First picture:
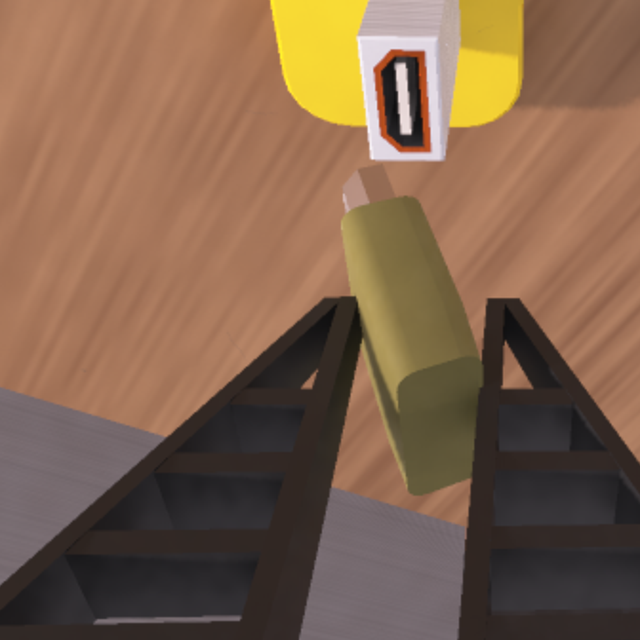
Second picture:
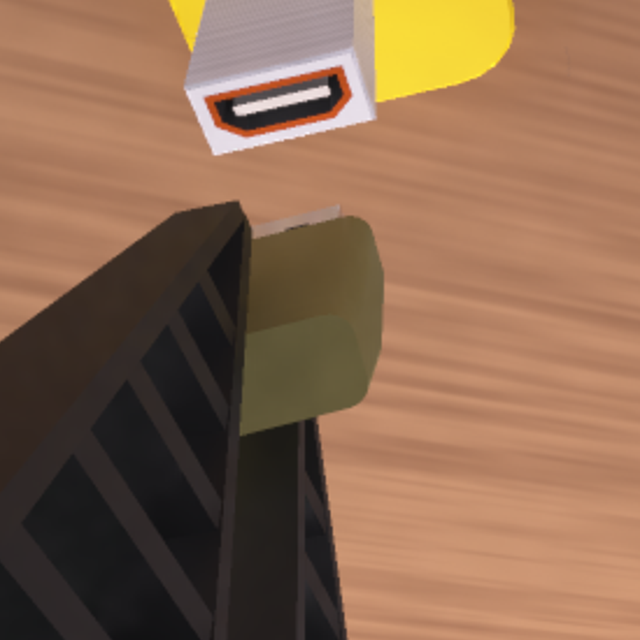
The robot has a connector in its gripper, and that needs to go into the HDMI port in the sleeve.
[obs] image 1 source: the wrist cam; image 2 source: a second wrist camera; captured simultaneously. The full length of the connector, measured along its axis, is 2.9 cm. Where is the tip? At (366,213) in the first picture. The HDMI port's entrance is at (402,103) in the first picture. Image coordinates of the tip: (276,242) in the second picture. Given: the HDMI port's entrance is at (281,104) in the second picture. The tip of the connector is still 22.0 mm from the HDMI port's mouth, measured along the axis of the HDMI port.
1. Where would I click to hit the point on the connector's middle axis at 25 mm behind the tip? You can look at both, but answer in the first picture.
(429,390)
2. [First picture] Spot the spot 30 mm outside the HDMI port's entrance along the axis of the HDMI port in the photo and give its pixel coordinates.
(368,260)
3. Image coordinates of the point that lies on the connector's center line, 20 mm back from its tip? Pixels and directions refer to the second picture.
(247,331)
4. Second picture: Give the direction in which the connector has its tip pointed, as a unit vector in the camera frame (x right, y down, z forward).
[-0.06, -0.20, 0.98]
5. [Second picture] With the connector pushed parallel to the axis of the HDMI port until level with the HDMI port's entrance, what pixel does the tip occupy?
(289,114)
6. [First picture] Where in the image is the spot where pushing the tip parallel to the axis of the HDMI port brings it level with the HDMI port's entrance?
(392,105)
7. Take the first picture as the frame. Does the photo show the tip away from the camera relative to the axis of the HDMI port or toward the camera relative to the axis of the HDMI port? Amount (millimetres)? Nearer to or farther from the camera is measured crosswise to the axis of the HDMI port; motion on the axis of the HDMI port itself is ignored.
Away, 0.8 mm
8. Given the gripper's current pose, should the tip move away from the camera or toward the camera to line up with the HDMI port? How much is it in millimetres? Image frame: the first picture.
Toward, 0.8 mm
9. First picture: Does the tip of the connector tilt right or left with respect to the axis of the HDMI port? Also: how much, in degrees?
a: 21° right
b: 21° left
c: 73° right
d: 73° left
b
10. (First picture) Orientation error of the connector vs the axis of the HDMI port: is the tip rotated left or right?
Left
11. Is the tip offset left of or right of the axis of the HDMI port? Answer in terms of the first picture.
Left
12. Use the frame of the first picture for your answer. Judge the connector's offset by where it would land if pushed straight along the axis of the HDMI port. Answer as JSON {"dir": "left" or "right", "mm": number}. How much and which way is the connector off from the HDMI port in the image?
{"dir": "left", "mm": 1.3}
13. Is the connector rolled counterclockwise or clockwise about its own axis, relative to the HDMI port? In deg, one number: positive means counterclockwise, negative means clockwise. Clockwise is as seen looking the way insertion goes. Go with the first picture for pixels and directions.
0
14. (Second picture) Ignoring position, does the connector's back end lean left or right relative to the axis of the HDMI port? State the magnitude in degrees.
Left, 5°
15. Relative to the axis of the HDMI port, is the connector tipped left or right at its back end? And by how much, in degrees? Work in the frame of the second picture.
Left, 5°
